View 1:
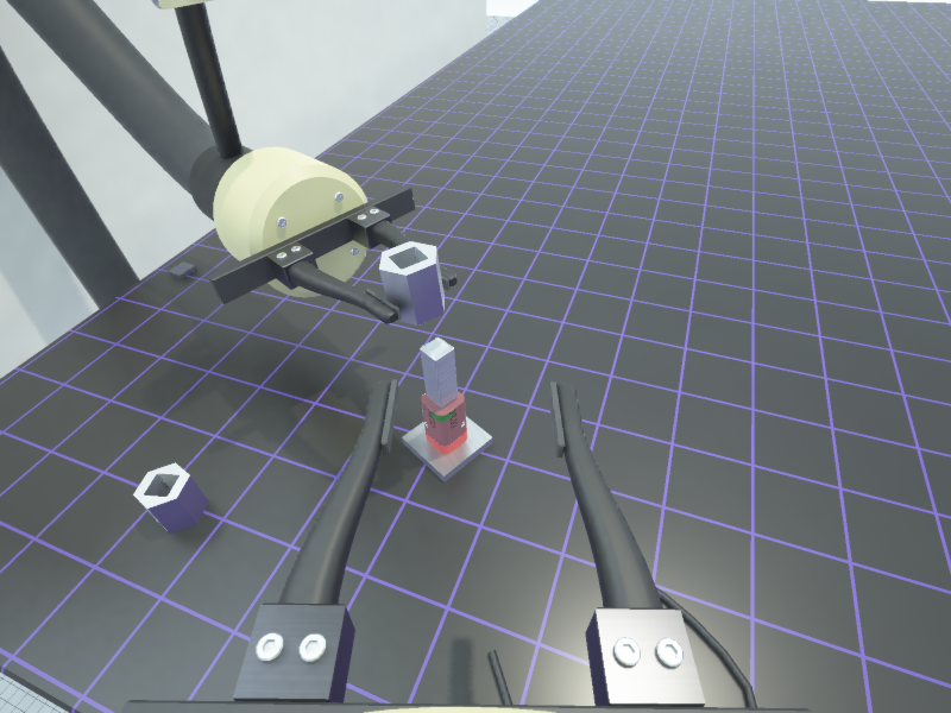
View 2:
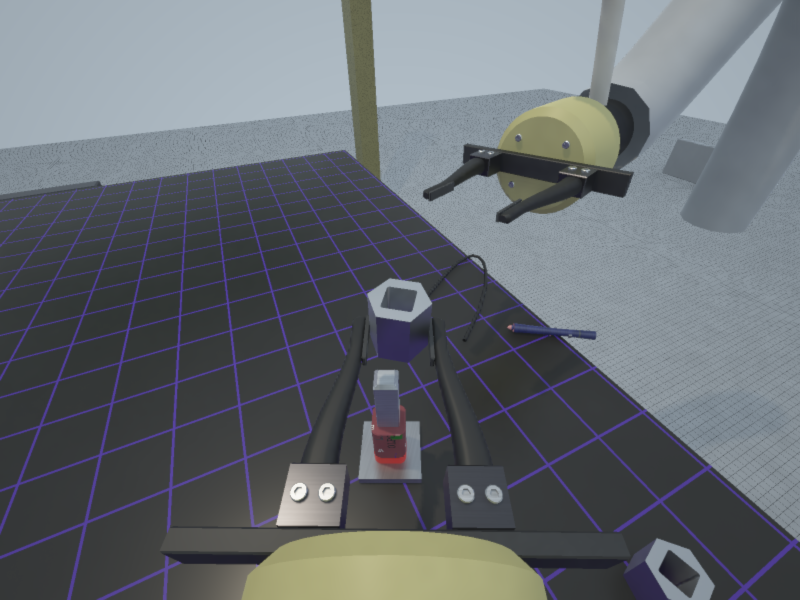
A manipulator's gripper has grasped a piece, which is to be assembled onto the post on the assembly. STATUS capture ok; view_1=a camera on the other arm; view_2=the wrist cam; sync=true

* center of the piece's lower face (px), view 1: (418, 307)
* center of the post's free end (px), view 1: (436, 345)
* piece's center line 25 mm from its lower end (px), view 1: (408, 260)
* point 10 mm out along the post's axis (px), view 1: (434, 330)
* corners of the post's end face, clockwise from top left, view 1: (421, 345), (437, 335), (451, 345), (435, 356)
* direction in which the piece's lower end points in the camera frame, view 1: [0.10, 0.74, 0.67]
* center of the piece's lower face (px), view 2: (398, 340)
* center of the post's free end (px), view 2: (385, 377)
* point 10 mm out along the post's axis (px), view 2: (384, 364)
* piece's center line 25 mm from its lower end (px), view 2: (399, 301)
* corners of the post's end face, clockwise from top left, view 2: (376, 369), (396, 369), (395, 385), (375, 385)
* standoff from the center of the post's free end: 27.9 mm
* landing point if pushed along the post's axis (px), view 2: (399, 378)
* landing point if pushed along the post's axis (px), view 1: (424, 352)
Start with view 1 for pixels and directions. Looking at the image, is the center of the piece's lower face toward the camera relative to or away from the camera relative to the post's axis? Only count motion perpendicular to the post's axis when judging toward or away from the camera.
toward
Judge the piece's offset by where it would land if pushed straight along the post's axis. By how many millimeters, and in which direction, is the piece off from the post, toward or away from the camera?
3.8 mm toward the camera
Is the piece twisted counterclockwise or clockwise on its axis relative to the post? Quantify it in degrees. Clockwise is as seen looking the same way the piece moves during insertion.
clockwise, 11°
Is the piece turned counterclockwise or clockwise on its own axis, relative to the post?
clockwise
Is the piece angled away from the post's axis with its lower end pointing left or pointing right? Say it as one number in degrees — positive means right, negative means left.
+4
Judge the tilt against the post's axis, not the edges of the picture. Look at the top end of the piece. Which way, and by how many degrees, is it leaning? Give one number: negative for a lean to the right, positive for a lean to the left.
+4°
